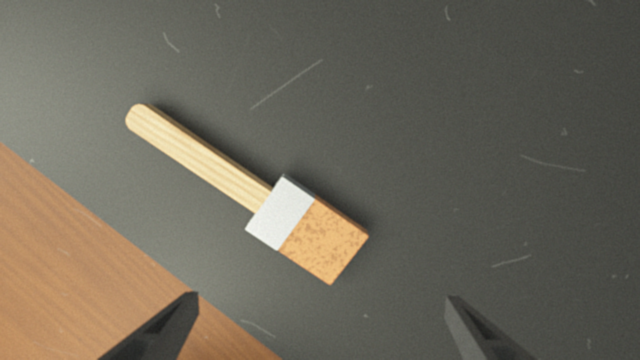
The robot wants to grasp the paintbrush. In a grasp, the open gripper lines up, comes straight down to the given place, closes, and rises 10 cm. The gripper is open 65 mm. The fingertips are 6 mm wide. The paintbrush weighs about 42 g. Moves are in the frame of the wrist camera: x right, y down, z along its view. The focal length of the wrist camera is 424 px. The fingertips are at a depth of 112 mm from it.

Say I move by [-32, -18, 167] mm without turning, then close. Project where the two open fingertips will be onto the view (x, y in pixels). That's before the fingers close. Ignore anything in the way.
[223, 201] and [321, 203]

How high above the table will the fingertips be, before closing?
17 mm

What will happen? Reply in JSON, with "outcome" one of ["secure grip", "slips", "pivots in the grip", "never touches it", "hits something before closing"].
{"outcome": "never touches it"}
